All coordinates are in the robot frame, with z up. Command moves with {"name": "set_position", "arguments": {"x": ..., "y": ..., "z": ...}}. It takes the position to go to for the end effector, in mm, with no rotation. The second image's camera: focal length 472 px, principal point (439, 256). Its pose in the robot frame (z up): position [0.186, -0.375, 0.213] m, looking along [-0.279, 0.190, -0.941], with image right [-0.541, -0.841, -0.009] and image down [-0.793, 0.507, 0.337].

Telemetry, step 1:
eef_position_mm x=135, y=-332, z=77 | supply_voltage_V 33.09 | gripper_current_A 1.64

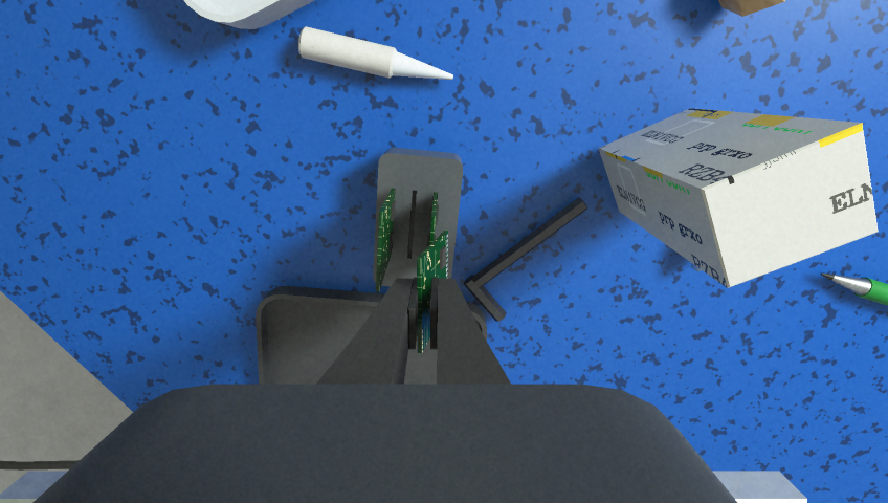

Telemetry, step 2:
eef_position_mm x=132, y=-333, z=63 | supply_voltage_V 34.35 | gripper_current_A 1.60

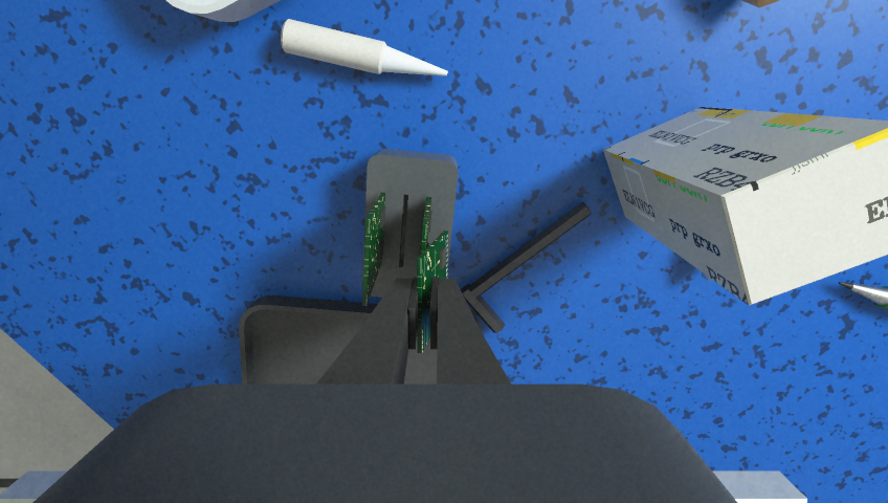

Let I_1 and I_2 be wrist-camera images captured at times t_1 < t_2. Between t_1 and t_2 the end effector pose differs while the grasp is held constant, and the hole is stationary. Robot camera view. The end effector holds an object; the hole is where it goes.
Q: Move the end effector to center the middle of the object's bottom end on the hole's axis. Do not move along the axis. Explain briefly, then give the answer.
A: Now at x=132, y=-333, z=63
Move by x=20, y=9, z=0
x: 132 + 20 = 152
y: -333 + 9 = -324
z: 63 + 0 = 63
Final answer: {"name": "set_position", "arguments": {"x": 152, "y": -324, "z": 63}}
